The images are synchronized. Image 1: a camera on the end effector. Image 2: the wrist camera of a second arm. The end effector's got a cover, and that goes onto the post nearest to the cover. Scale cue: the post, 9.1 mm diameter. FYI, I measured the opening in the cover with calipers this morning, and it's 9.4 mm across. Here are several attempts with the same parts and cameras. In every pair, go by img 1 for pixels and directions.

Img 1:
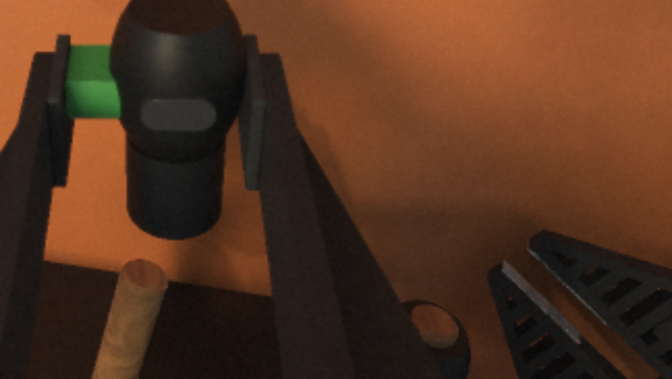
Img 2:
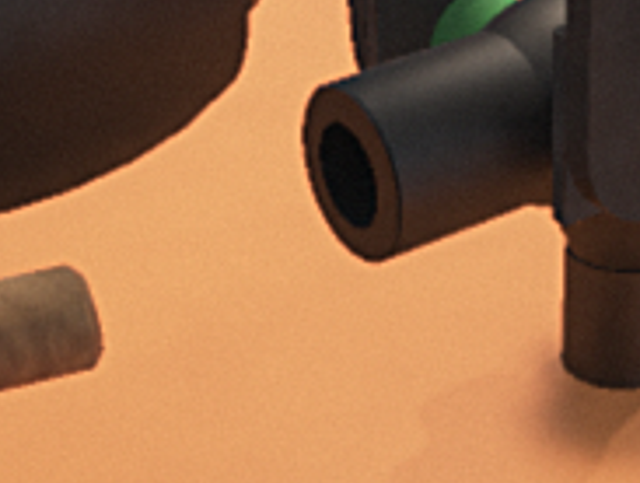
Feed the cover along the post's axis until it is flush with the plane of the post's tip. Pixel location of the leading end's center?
(144, 303)

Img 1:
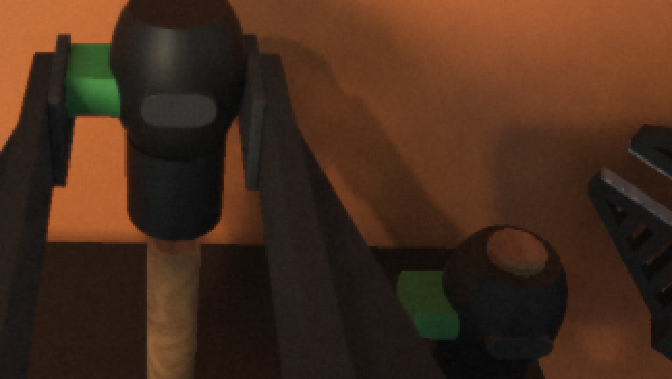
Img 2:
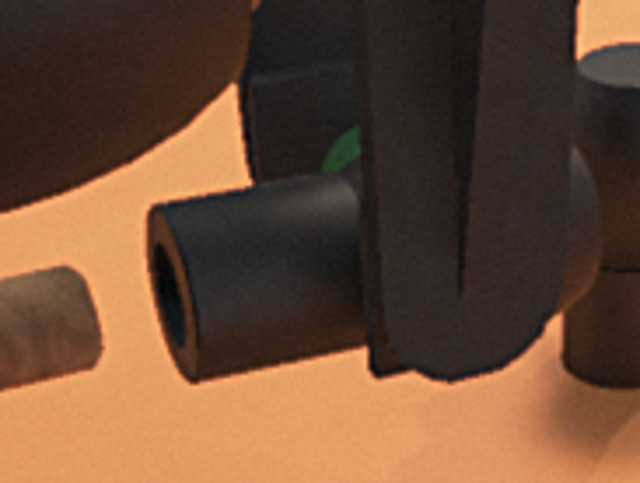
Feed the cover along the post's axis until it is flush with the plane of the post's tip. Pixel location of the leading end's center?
(173, 239)

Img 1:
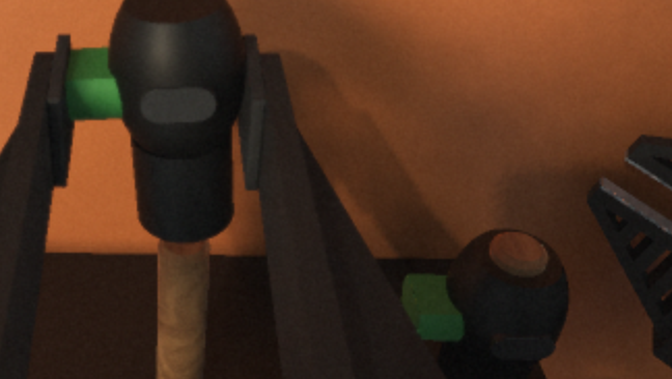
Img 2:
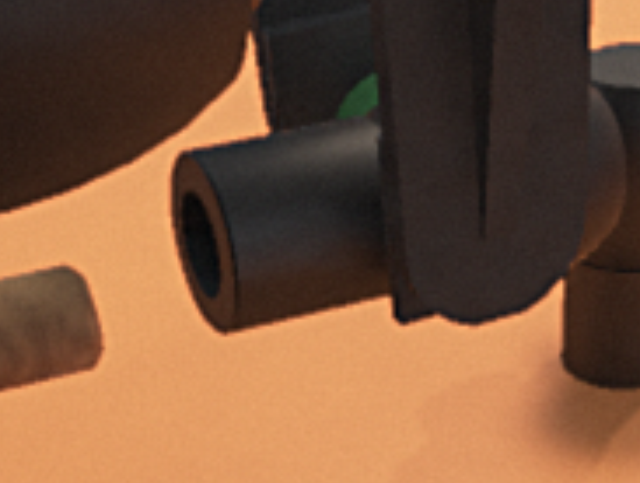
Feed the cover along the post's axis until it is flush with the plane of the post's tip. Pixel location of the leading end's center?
(184, 257)

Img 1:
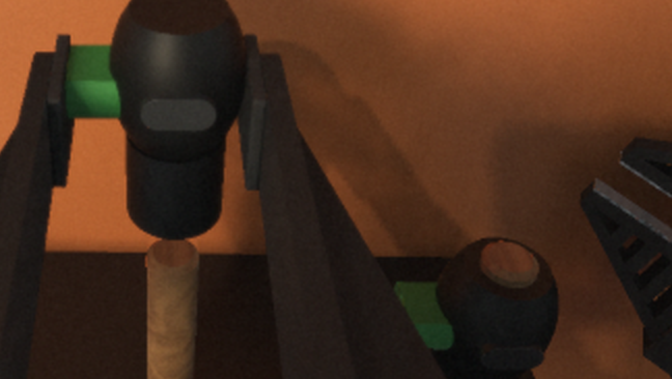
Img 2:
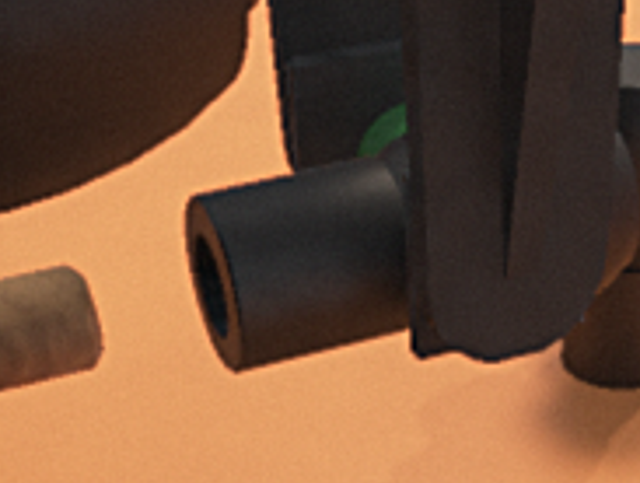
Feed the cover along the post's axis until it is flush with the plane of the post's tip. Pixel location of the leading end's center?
(173, 251)

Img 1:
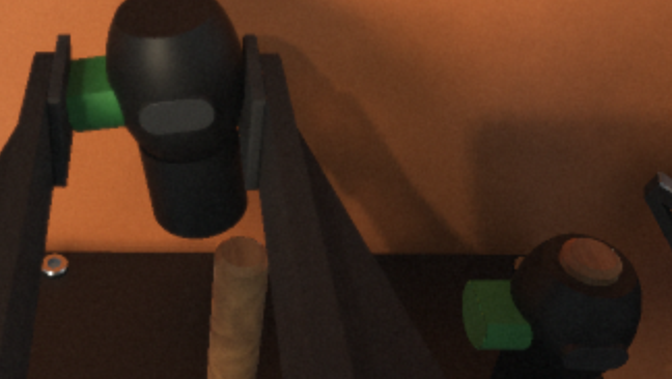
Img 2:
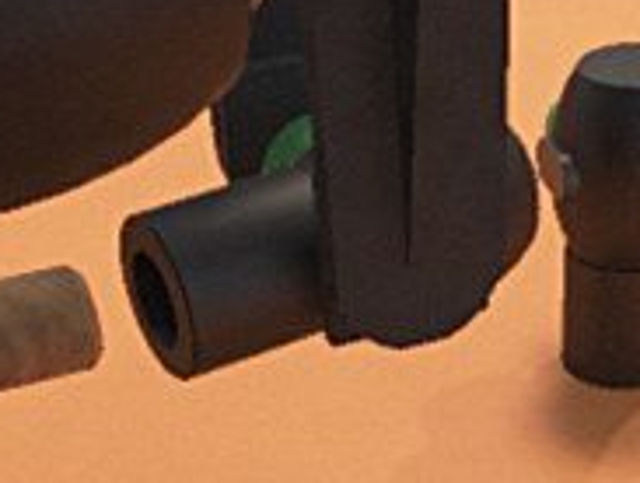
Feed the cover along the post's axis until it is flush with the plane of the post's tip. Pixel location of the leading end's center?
(198, 235)
